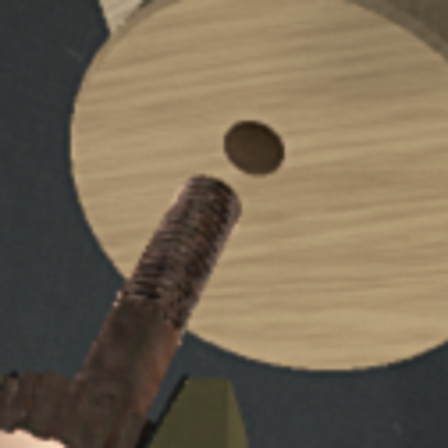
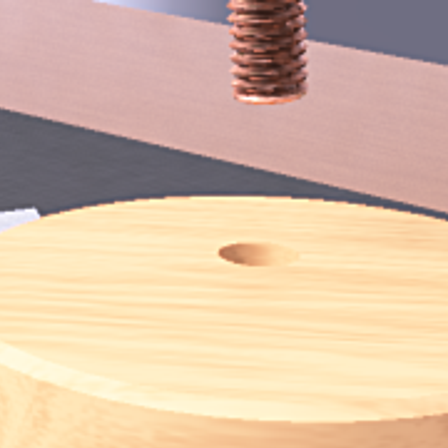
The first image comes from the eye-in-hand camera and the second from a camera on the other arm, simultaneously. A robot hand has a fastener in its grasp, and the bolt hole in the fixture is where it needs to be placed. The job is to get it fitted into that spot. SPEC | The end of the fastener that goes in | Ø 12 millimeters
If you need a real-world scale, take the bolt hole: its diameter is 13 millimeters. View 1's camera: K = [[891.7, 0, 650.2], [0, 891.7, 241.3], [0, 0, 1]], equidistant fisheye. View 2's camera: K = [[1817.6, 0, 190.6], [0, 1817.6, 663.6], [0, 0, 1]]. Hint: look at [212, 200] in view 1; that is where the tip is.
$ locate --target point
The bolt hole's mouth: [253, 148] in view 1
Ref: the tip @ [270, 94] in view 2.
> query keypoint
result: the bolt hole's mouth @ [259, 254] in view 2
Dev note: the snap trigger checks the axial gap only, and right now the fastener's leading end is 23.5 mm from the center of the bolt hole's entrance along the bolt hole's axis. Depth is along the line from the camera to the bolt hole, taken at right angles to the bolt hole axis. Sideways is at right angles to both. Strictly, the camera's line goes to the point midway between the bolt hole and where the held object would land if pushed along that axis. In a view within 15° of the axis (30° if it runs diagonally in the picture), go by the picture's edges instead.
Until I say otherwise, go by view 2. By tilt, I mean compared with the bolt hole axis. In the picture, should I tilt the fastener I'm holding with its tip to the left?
Yes
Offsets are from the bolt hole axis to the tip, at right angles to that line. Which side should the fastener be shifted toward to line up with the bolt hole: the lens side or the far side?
the lens side
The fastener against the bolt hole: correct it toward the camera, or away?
toward the camera
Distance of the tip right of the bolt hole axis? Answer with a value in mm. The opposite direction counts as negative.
0.4
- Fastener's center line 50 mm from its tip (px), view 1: [94, 432]
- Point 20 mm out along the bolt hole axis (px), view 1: [224, 209]
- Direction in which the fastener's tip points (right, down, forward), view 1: [0.00, -0.66, 0.75]
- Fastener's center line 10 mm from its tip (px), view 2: [267, 27]
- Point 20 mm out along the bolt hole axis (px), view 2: [266, 124]
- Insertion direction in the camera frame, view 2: [-0.03, 0.87, 0.49]
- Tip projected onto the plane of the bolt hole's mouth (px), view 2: [262, 245]
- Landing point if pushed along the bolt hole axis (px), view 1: [248, 128]
